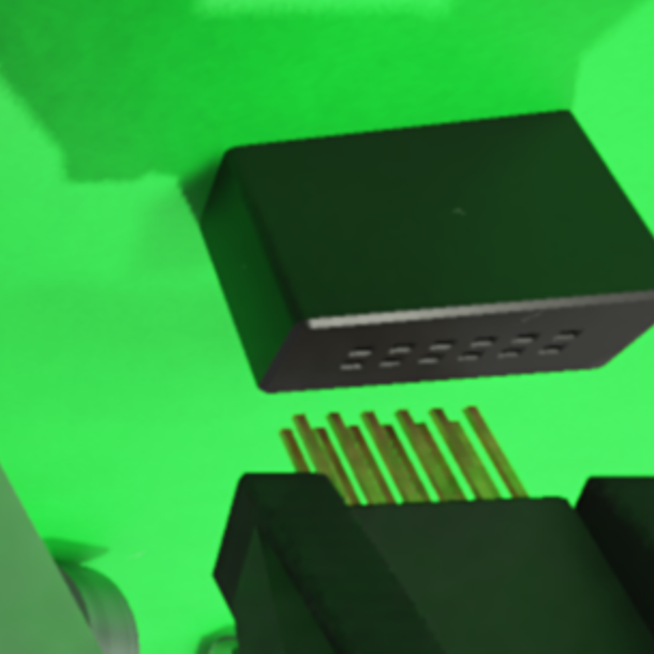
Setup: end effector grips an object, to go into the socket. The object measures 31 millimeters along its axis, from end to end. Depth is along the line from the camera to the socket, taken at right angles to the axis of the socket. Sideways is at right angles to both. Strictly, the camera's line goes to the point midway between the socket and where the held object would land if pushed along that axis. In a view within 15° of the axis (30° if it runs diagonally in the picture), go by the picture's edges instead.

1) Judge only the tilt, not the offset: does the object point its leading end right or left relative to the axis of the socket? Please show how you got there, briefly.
Leading end at x=375, y=419
10 mm back along its center line: x=449, y=562
If it were straight, that would be at x=438, y=566
The difference has a component of 12.6 px right
At about 16.76 px/mm, that's 12.6 / 16.76 = 0.8 mm
Its rear end leans asin(0.8 / 10) = 5° that way, so its leading end points left
Answer: left
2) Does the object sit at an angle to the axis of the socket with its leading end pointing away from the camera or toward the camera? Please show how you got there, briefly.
If it were straight, the object would be seen about 74° from end-on
It's seen about 71° from end-on
Its rear end leans 74 - 71 = 3° toward the camera, so its leading end points away from the camera
Answer: away
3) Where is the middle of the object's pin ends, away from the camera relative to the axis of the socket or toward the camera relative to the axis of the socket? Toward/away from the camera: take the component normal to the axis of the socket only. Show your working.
Leading end at x=375, y=419, socket at x=457, y=350
Gap along the axis ≈ 1.5 mm
Pushed straight in, it lands at x=366, y=398
Its miss has a component of 31.3 px away from the camera
Scale that way ≈ 4.6 px/mm
Offset = 31.3 / 4.6 = 6.8 mm
Answer: away
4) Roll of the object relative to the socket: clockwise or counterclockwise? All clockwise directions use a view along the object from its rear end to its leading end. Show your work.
Across its leading end, its midline runs from x=286, y=423 to x=465, y=415
Matched to the socket, that would run from x=281, y=430 to x=472, y=407
So it's rolled about 11° clockwise
Answer: clockwise
